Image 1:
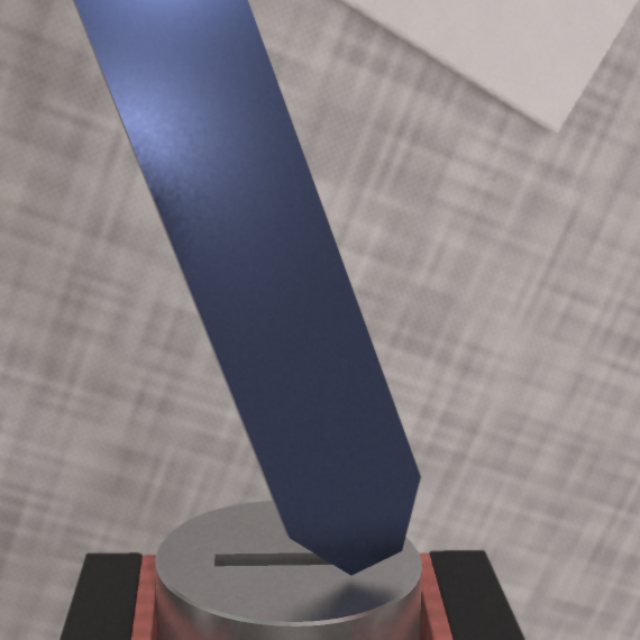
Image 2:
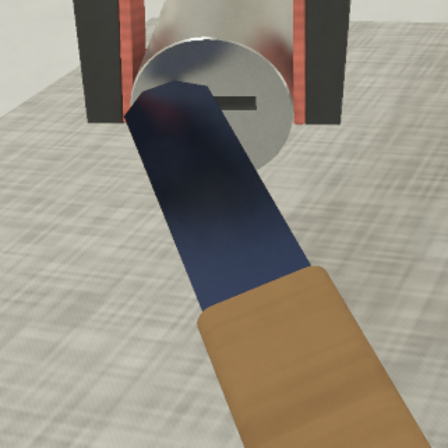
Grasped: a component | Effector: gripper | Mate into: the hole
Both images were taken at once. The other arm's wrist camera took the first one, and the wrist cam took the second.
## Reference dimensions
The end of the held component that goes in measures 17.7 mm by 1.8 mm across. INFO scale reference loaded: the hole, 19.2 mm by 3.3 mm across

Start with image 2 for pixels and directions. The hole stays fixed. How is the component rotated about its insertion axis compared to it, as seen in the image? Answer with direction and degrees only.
counterclockwise 12 degrees
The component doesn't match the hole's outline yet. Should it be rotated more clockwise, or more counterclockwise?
It should be rotated more clockwise.
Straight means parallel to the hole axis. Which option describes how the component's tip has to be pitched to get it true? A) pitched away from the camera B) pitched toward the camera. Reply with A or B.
B
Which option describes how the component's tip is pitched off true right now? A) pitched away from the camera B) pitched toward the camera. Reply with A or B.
A
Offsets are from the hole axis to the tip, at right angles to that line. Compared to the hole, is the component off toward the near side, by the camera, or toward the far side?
Toward the near side, 1.3 mm.
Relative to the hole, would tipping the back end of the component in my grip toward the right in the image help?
No
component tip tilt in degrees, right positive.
-19
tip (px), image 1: [375, 562]
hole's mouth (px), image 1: [289, 559]
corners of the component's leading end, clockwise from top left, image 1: [348, 572], [399, 548], [402, 551], [351, 575]
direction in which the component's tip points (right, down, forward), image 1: [0.36, 0.92, 0.17]
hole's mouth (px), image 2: [210, 103]
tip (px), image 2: [158, 87]
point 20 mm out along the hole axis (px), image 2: [200, 152]
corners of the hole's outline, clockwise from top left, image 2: [164, 96], [256, 96], [256, 110], [166, 110]
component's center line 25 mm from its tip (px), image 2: [186, 144]
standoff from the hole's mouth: 1.8 mm
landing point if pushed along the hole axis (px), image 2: [160, 83]
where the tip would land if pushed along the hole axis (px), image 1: [375, 575]
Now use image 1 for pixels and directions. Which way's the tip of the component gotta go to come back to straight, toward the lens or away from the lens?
Toward
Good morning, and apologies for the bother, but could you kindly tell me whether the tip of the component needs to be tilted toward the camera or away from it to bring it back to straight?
Toward
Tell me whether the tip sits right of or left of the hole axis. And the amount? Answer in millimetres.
10.8 mm right
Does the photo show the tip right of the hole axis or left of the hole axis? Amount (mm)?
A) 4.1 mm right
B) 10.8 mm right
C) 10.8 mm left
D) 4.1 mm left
B
